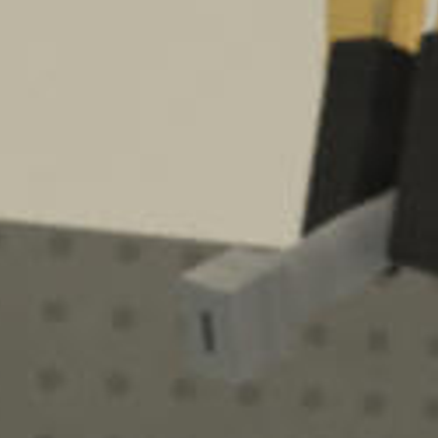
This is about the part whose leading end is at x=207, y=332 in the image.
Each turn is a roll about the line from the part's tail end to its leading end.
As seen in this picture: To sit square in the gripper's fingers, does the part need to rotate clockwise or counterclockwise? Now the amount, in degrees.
11° counterclockwise

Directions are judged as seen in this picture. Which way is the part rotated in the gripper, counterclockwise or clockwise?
Clockwise

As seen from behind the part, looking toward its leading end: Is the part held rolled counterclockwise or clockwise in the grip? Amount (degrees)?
11° counterclockwise

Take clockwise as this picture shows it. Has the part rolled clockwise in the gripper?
Yes
